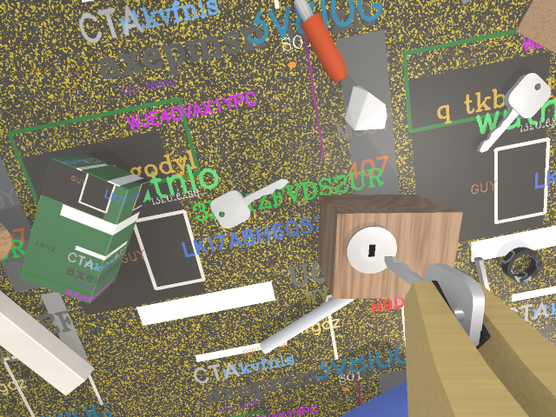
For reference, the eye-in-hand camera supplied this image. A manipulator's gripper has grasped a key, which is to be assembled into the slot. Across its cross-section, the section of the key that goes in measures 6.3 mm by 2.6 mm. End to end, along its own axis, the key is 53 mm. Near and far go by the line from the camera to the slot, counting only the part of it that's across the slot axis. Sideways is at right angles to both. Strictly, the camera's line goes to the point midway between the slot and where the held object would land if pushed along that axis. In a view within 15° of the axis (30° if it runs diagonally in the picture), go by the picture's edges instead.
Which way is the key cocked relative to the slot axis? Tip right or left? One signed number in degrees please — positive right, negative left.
-5

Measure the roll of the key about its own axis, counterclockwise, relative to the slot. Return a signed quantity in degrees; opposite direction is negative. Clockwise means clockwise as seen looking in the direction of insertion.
0

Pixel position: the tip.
(386, 258)

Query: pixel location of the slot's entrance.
(371, 250)

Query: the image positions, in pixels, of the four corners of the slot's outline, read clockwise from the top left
(369, 244), (375, 244), (374, 256), (368, 256)

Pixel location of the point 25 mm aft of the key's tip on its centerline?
(418, 280)

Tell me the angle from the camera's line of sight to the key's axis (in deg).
33

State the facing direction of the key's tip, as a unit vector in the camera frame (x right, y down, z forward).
[-0.10, -0.17, 0.98]

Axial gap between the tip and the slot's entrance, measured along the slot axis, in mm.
12.9 mm

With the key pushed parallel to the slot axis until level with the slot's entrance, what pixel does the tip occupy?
(376, 247)
